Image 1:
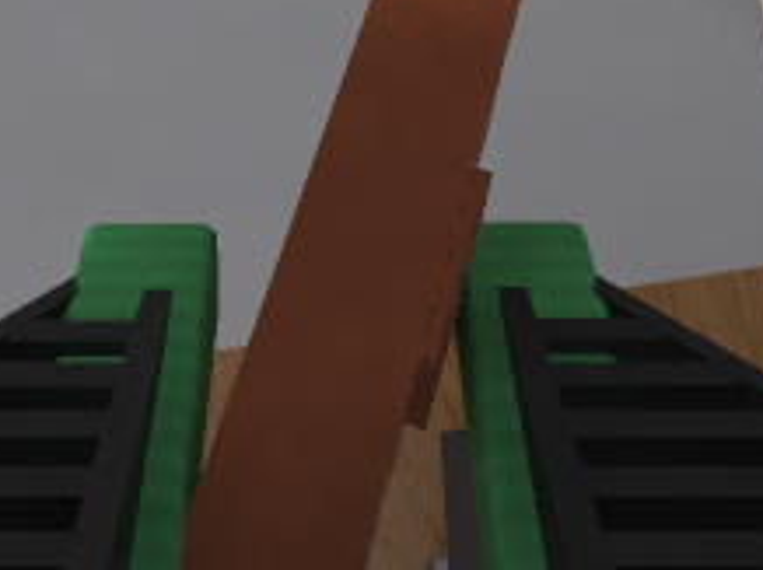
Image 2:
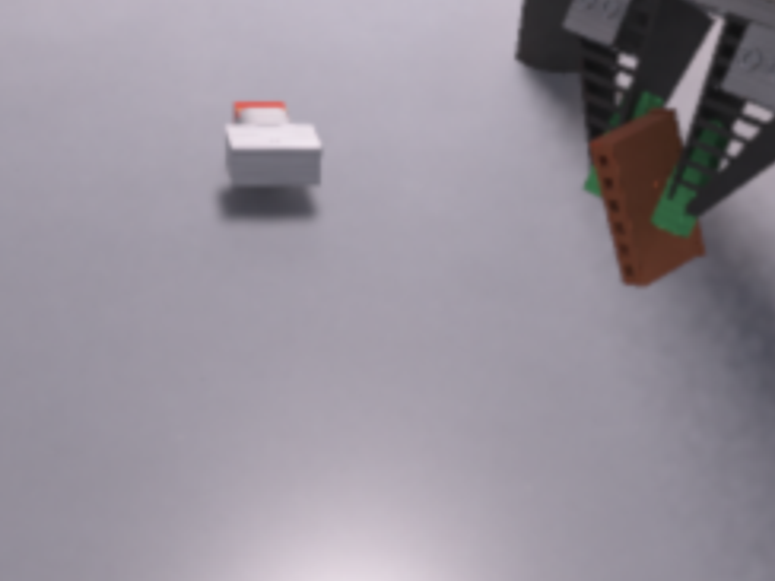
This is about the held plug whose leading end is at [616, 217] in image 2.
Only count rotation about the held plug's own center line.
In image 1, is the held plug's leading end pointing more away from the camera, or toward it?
Away

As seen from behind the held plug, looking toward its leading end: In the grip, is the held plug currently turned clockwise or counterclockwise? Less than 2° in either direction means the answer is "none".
Clockwise
